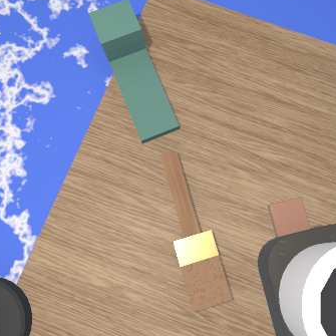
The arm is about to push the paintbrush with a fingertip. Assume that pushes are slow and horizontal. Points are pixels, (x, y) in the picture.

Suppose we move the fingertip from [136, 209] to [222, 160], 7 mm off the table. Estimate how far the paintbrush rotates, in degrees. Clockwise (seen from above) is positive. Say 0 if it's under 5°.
35
